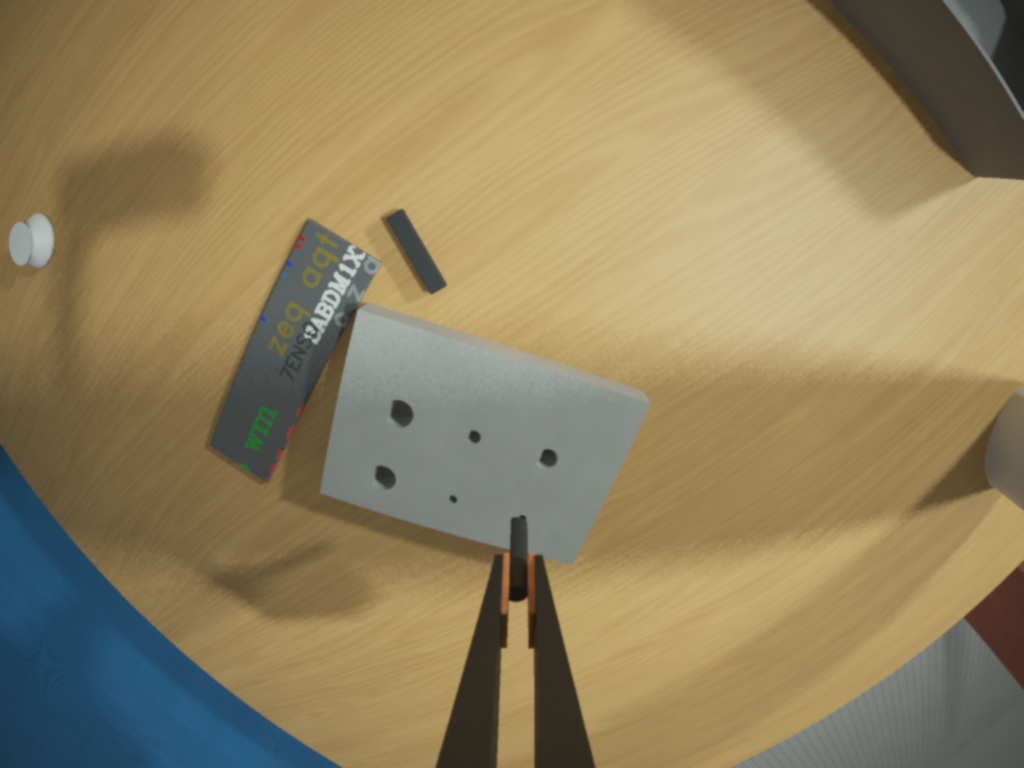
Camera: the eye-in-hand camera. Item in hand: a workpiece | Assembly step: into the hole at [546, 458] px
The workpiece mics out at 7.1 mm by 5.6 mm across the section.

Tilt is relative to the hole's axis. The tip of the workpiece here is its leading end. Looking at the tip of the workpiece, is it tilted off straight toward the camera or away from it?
Toward
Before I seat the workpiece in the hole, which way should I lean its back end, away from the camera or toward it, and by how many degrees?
Toward the camera, by 3.1 degrees.
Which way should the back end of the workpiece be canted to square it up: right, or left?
It should be canted right.
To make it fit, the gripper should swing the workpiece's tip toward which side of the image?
Left
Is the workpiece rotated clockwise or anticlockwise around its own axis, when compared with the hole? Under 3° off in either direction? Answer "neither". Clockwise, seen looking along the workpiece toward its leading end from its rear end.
anticlockwise
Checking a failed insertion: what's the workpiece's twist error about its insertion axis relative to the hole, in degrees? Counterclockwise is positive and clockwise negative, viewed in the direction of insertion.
18.5°
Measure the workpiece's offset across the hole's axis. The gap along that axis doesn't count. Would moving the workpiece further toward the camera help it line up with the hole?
Yes
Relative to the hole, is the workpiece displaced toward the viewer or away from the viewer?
Away from the viewer
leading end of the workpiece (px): (516, 524)
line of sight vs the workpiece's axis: 38.6°
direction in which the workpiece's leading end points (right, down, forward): [0.02, -0.39, 0.92]
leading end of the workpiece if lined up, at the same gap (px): (553, 504)
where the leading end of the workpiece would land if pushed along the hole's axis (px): (515, 476)
